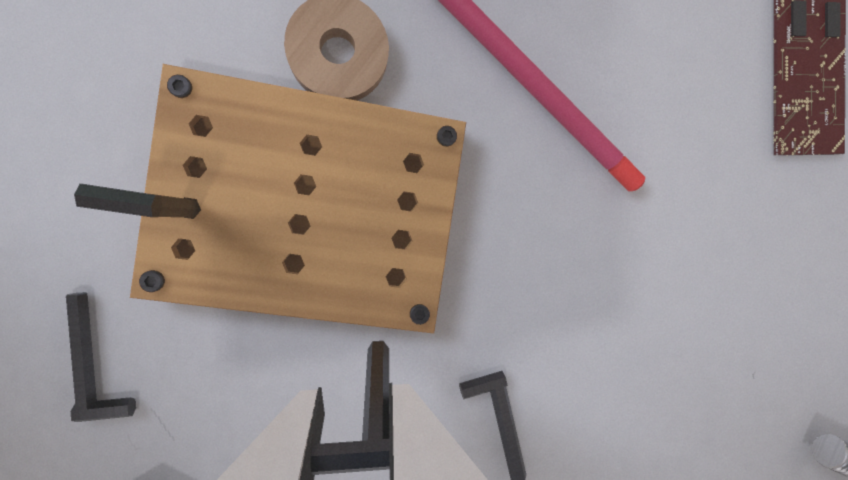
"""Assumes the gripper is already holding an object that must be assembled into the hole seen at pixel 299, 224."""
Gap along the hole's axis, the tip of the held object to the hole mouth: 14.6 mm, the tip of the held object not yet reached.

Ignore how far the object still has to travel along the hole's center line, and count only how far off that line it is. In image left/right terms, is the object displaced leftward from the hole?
No
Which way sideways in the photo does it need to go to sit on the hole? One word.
left
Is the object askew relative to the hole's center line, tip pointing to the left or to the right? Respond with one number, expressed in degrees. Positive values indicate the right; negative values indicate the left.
4
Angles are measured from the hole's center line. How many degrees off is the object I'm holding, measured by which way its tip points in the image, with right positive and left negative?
4°
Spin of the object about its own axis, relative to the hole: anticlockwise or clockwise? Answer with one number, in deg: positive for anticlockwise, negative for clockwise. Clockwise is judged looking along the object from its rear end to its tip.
12
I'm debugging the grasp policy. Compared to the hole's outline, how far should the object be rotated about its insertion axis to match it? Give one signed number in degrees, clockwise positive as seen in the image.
12°
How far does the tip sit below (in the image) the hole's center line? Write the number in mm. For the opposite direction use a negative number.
32.4
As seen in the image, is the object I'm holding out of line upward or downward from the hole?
downward
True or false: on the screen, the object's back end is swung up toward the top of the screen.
False
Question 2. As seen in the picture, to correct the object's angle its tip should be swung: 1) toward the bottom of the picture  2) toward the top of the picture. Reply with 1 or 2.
1
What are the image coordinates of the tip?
(378,347)
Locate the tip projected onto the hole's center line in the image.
(292,224)
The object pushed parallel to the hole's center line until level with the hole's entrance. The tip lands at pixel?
(376,334)
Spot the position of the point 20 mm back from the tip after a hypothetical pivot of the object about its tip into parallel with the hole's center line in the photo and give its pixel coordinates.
(382,372)
